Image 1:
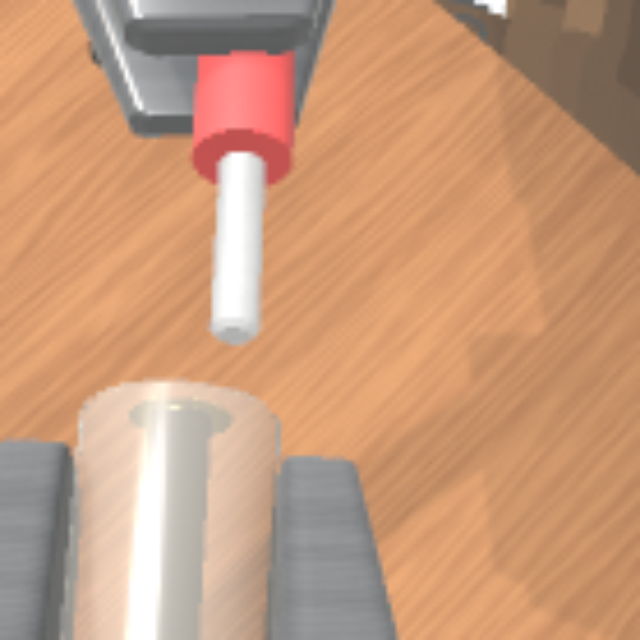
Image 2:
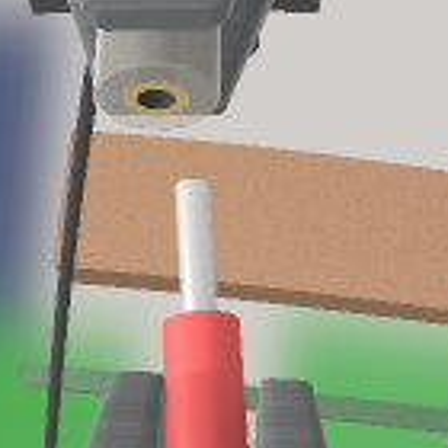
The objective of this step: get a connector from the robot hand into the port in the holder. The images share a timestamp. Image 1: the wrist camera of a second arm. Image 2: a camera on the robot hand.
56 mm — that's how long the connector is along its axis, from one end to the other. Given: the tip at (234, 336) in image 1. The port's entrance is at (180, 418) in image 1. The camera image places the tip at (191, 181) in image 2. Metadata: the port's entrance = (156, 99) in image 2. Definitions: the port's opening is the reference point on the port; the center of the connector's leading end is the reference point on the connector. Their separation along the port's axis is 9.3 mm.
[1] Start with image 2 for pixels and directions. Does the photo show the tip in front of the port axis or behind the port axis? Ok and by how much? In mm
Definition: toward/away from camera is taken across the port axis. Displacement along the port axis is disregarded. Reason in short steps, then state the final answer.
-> Image 2: tip at (191, 181), port at (156, 99)
Image 1: tip at (234, 336), port at (180, 418)
Let g be the gap along the axis, d the offset away from image 2's camera, and s the offset to the right in image 2
s ≈ 4.5 mm
In image 2 it looks 9.7 mm out along the axis: 0.85 g + 0.53 d - 0.01 s = 9.7
In image 1 it looks 3.9 mm across the axis (right is positive): 1.0 d + 0.08 s = 3.9
Solving: g = 9.3 mm, d = 3.5 mm
Answer: 3.5 mm behind
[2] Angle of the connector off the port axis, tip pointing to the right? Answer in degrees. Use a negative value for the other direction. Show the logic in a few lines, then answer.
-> Tip at (191, 181)
30 mm back along its center line: (206, 426)
If it were straight, that would be at (186, 427)
The difference has a component of 20.6 px to the right
At about 9.11 px/mm, that's 20.6 / 9.11 = 2.3 mm
Its tail end leans asin(2.3 / 30) = 4° that way, so its tip points to the left
Answer: -4
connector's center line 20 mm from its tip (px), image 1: (243, 142)
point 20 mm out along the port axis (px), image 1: (194, 193)
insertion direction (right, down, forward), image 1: [-0.06, 0.95, -0.29]
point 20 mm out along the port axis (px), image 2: (149, 250)
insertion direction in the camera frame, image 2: [0.01, -0.98, 0.19]
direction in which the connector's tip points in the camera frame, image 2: [-0.06, -0.98, 0.19]
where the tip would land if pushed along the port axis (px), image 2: (193, 115)
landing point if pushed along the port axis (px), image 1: (229, 442)
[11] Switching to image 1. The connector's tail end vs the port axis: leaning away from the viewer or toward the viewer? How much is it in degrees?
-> 4° away
